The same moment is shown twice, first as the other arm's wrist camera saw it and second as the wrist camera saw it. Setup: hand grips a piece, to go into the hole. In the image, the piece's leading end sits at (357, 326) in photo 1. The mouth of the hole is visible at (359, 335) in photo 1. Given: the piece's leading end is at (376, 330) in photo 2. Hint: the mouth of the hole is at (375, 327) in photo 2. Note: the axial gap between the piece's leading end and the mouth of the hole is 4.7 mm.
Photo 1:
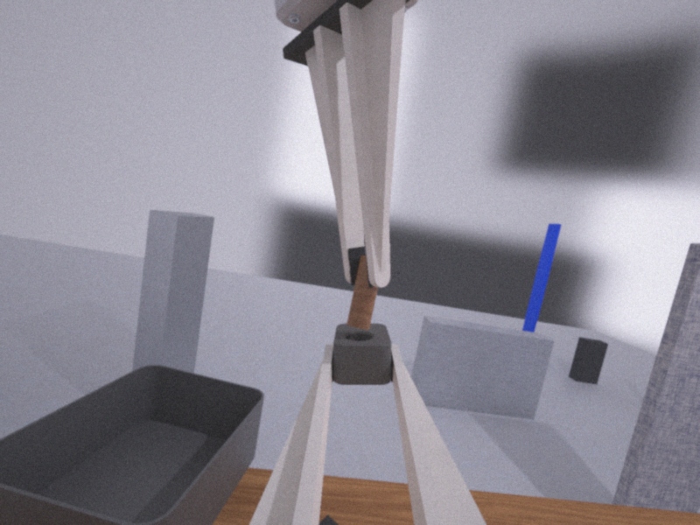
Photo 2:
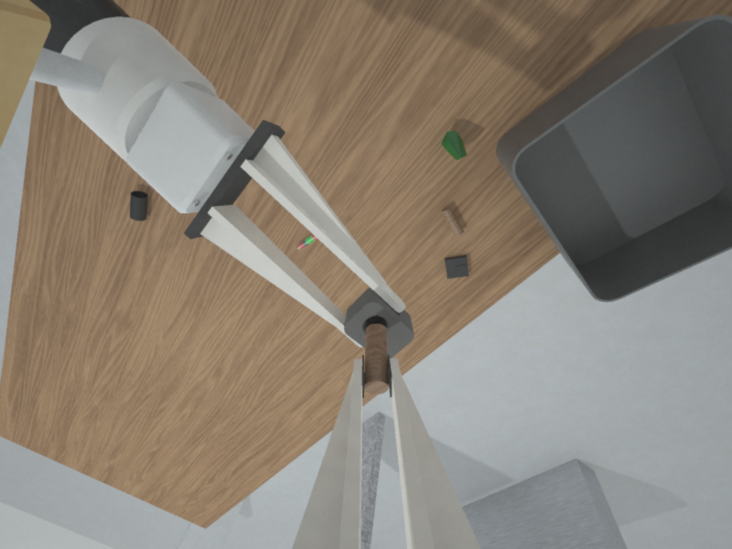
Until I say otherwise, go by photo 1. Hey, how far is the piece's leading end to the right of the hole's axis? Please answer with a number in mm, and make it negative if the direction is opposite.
-1
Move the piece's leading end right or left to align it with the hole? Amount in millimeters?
Right, 1 mm
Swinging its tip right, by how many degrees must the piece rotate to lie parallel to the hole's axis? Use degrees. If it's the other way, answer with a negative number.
12
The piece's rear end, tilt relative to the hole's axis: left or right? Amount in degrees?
Right, 12°
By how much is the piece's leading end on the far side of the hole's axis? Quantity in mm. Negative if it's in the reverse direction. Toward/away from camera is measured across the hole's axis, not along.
0
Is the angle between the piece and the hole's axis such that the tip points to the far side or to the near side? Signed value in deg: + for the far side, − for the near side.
-11
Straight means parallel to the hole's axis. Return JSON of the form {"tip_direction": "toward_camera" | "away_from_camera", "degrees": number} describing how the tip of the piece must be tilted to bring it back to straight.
{"tip_direction": "away_from_camera", "degrees": 11}
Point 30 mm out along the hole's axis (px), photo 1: (359, 278)
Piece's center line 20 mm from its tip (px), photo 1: (365, 288)
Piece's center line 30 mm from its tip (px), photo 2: (376, 376)
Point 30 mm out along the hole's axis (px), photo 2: (375, 359)
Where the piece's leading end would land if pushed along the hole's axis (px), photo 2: (376, 326)
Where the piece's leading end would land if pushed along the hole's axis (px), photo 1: (357, 335)
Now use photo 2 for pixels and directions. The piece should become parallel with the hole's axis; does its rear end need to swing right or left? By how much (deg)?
0°
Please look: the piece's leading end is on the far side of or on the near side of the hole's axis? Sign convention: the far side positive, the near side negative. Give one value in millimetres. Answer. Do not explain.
0
